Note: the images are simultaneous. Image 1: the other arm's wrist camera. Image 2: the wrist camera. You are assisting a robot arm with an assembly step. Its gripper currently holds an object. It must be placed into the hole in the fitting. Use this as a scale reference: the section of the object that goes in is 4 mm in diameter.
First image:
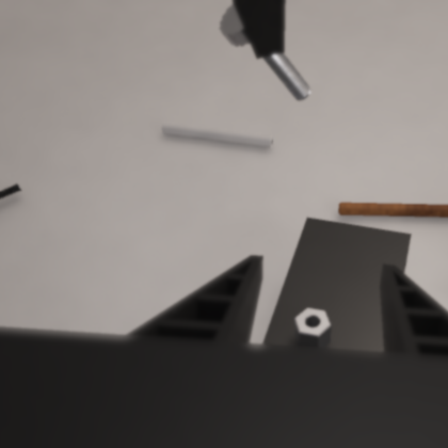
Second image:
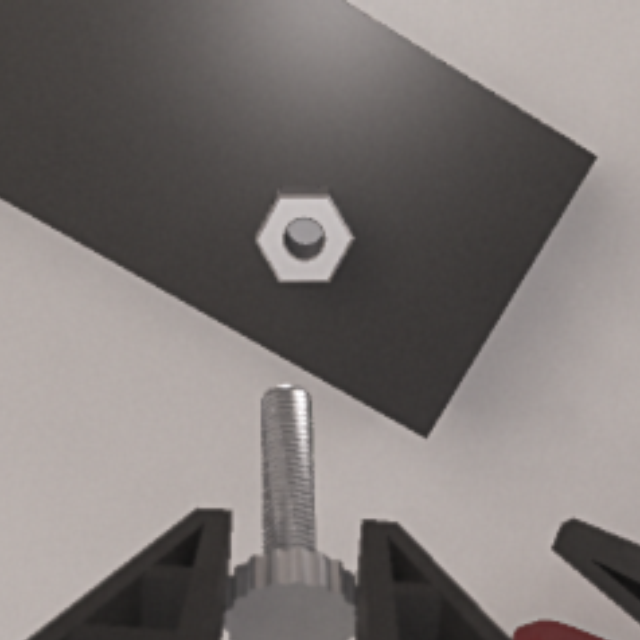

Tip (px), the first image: (303, 93)
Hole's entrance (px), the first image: (312, 321)
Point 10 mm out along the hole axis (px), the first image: (312, 301)
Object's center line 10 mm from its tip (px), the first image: (276, 60)
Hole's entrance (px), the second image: (304, 239)
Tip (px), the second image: (286, 399)
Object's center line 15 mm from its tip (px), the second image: (289, 548)
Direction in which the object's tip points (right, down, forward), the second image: [-0.03, -0.81, 0.59]
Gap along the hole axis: 0.080 m
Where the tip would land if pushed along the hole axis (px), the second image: (303, 251)
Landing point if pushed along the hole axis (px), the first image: (308, 321)

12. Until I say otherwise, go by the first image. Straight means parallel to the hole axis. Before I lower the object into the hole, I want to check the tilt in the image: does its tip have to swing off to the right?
No

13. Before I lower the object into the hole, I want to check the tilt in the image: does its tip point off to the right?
Yes

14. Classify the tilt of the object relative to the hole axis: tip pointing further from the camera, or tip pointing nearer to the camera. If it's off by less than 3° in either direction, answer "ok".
Further

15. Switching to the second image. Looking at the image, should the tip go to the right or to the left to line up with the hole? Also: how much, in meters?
0.000 m

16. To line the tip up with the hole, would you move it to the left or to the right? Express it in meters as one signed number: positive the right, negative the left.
0.000
